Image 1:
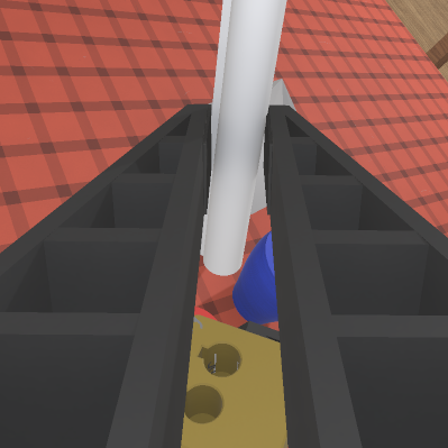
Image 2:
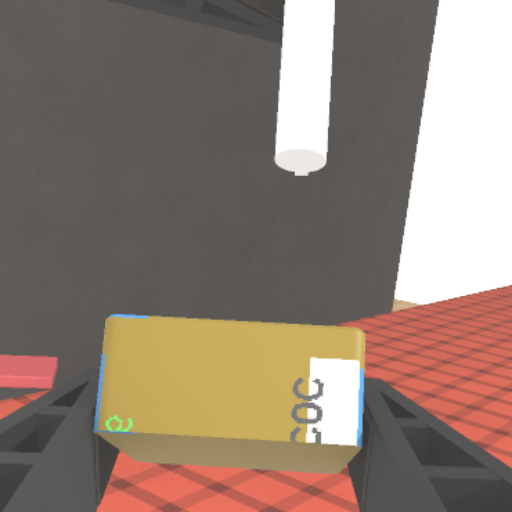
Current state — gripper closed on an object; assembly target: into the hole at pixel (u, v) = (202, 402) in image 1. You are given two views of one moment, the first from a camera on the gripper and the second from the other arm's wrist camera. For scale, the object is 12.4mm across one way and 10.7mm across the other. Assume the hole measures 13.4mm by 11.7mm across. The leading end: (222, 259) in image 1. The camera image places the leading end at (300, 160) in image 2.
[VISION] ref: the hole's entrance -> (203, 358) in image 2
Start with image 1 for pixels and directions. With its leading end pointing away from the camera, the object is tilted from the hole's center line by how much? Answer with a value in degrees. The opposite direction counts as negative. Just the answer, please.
+1

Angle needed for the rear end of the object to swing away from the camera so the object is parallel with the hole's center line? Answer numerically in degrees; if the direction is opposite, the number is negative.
+1

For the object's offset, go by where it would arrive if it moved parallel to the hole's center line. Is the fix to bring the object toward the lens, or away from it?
Toward the lens, 16.1 mm.

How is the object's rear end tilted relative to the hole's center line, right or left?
Right

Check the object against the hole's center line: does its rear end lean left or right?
Right

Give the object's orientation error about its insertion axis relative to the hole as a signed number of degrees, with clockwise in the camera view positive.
4°
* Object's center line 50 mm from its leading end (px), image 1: (243, 112)
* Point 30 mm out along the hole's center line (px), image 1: (203, 341)
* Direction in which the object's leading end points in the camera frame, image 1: [-0.11, 0.79, 0.60]
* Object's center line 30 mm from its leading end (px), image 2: (308, 27)
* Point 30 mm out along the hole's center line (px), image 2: (214, 215)
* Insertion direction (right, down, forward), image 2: [-0.06, 0.98, -0.20]
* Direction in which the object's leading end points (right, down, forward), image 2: [-0.06, 0.99, -0.13]
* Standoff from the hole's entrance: 43.7 mm
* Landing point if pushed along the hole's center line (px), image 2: (289, 365)
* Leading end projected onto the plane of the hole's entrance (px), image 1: (219, 353)

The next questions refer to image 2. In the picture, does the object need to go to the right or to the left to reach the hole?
It needs to go to the left.

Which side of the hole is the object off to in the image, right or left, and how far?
Right, 16.7 mm

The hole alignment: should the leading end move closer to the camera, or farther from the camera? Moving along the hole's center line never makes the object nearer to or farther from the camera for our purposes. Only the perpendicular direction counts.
Closer

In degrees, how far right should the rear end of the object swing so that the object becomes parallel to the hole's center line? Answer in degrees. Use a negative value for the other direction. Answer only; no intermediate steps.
0
